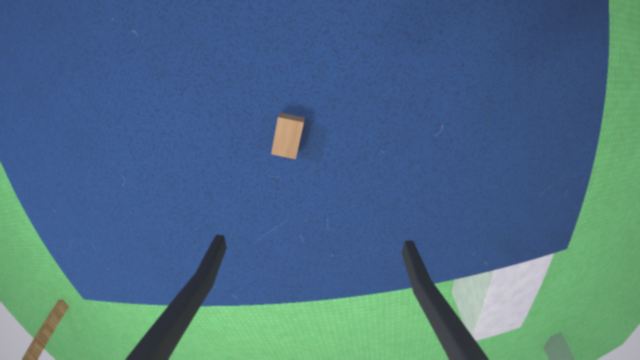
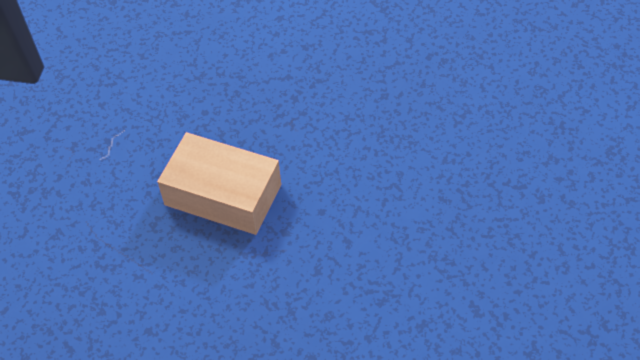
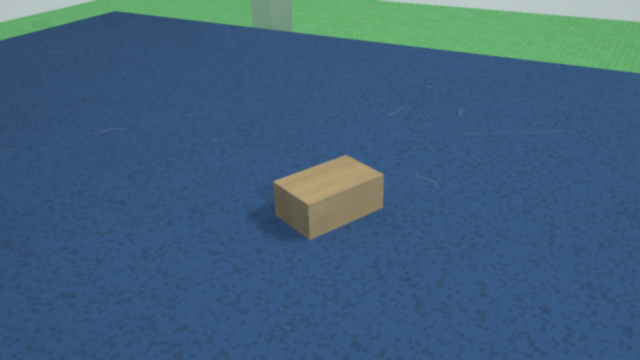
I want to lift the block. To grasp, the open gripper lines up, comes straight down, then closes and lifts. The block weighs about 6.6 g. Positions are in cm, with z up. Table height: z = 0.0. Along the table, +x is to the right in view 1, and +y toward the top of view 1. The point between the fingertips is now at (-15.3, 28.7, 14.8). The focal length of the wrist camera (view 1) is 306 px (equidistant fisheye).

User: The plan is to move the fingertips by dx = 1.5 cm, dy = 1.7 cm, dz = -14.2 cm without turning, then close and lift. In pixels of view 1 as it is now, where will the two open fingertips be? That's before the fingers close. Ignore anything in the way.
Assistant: (284, 119) and (384, 123)

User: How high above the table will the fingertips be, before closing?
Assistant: 0.6 cm

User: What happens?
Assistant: A finger hits the block on the way in.
